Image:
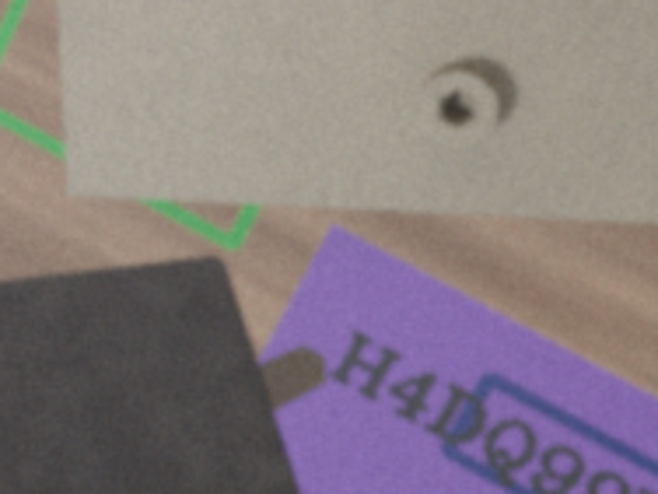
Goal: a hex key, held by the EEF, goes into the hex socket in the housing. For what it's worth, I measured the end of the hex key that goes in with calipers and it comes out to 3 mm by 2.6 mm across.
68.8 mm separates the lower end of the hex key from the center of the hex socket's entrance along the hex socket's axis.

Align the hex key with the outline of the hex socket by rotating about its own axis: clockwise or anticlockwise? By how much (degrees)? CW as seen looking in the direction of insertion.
clockwise, 3 degrees
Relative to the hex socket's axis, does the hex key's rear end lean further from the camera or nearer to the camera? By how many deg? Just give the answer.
nearer, 13 degrees
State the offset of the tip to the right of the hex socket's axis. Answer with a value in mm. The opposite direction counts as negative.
-4
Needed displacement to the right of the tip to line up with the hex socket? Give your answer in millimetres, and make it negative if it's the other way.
4
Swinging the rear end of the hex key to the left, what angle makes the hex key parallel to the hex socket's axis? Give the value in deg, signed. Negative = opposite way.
-9
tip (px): (305, 368)
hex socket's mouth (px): (457, 109)
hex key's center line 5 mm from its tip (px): (284, 379)
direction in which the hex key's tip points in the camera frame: [0.41, 0.05, 0.91]
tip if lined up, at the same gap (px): (356, 404)
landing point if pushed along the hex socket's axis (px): (424, 87)
